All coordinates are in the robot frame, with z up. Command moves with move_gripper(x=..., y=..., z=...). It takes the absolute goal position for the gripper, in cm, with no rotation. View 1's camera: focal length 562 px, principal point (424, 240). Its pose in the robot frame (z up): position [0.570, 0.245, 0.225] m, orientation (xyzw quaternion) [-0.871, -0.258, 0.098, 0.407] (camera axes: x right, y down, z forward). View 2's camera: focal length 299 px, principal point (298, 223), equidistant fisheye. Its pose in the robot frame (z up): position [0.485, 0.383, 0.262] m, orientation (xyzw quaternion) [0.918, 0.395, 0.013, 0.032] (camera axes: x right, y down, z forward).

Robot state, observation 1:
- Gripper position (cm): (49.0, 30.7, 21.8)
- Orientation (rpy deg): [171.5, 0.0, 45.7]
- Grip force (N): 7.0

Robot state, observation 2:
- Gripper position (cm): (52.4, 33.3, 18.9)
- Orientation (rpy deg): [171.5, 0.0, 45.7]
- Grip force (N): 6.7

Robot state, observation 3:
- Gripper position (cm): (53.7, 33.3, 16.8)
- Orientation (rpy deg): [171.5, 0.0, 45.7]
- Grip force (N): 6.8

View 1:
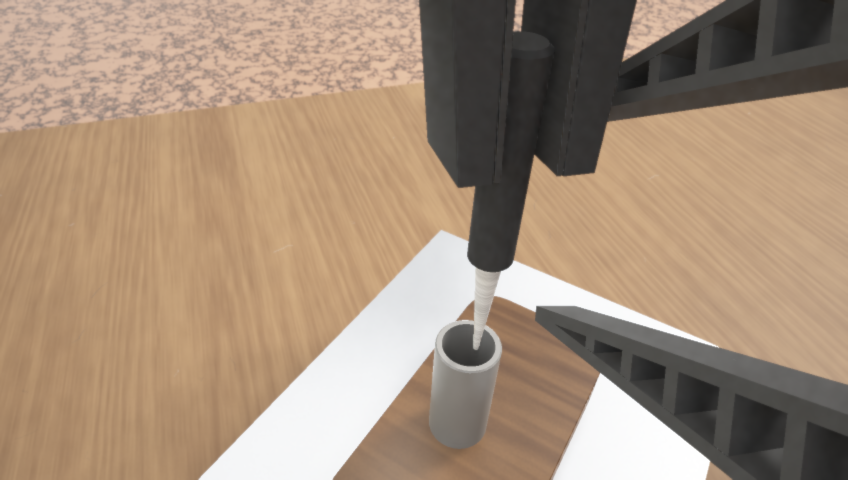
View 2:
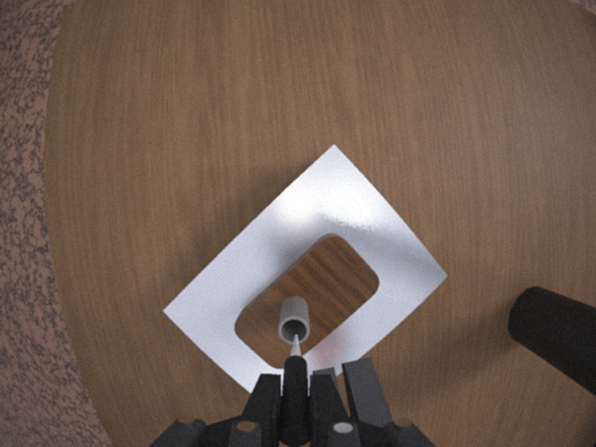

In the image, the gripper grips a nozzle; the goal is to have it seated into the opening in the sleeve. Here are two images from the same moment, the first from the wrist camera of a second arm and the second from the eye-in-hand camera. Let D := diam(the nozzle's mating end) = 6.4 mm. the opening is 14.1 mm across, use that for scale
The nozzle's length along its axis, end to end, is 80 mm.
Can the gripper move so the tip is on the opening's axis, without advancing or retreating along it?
move_gripper(x=53.5, y=33.4, z=16.8)
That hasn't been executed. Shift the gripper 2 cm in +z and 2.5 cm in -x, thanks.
move_gripper(x=51.2, y=33.3, z=18.8)
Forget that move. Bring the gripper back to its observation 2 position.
move_gripper(x=52.4, y=33.3, z=18.9)
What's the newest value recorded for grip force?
6.8 N
